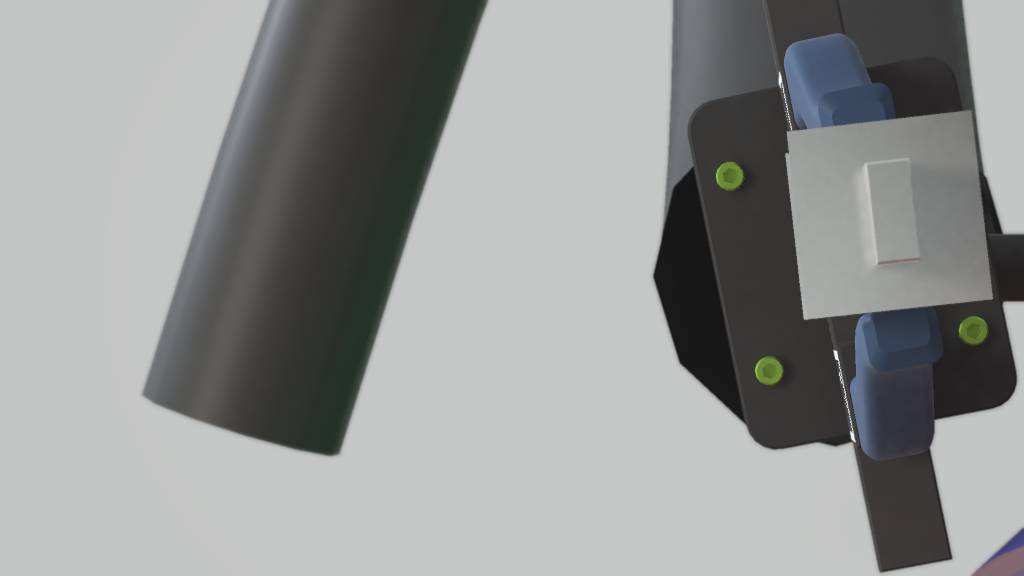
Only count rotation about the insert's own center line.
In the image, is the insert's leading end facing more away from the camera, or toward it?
Toward
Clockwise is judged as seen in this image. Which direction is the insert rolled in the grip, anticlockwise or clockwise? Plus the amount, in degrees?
Clockwise, 5°
